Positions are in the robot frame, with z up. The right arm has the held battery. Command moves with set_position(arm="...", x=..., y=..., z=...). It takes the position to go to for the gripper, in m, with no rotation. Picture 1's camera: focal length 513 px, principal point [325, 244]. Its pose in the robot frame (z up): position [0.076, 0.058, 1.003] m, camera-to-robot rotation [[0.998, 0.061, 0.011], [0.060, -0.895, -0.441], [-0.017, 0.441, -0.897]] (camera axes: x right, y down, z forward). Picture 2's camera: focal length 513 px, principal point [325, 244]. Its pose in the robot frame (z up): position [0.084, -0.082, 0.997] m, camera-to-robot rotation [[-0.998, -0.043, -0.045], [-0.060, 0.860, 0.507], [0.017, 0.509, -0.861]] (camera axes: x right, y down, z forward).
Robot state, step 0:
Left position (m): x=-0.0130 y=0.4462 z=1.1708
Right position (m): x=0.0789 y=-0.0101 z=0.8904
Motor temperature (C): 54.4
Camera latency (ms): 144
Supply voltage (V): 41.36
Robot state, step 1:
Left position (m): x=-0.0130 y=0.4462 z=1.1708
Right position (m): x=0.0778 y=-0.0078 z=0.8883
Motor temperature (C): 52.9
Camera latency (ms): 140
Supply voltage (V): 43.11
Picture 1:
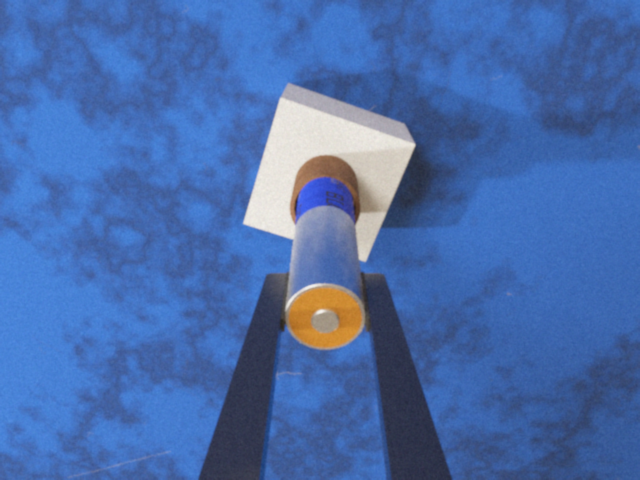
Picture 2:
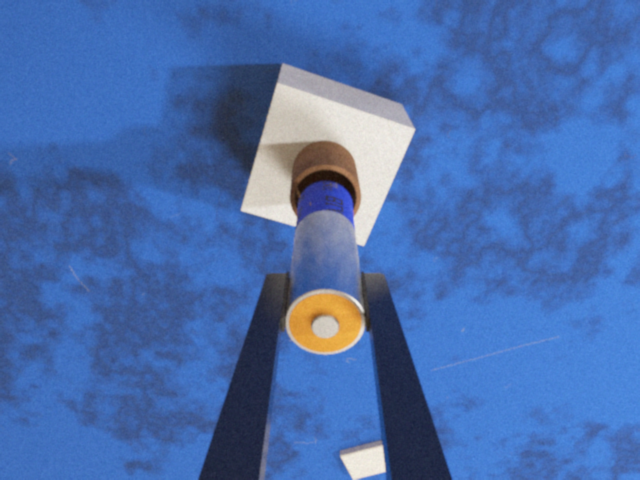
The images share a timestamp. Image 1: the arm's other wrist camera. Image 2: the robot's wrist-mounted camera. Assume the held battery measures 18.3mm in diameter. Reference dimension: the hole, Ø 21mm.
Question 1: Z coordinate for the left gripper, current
1.1708
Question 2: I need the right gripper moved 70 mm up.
set_position(arm="right", x=0.0778, y=-0.0078, z=0.9583)
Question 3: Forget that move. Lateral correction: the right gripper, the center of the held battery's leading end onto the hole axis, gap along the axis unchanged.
set_position(arm="right", x=0.0778, y=-0.0104, z=0.8883)
